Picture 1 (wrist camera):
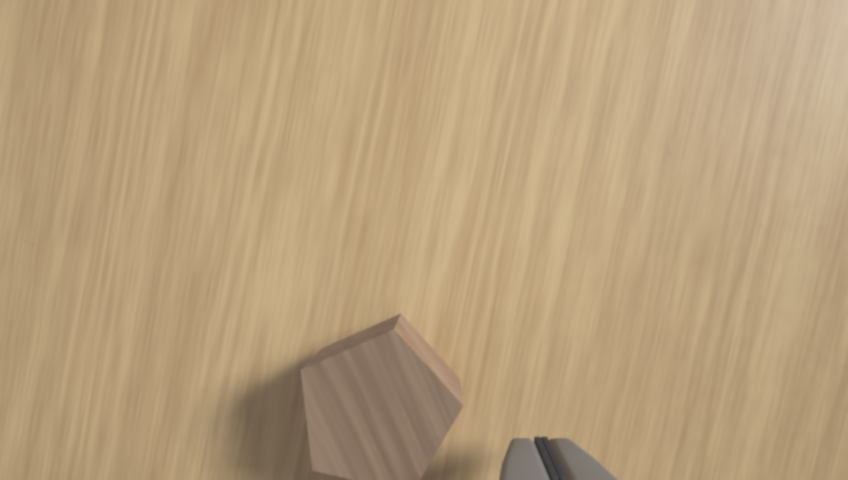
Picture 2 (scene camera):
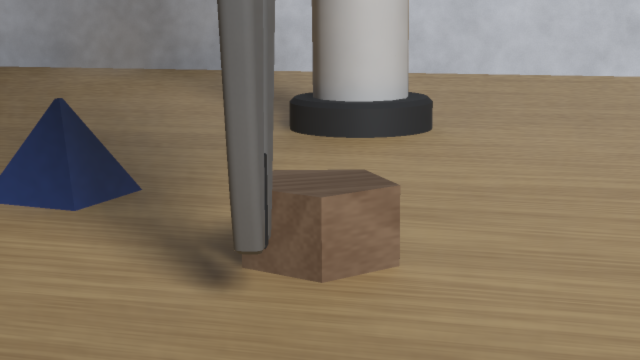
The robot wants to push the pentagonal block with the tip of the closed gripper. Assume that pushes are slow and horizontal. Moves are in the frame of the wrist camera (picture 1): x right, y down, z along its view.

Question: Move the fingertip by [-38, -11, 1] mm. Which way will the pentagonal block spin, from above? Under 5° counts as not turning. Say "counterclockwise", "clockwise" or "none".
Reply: none
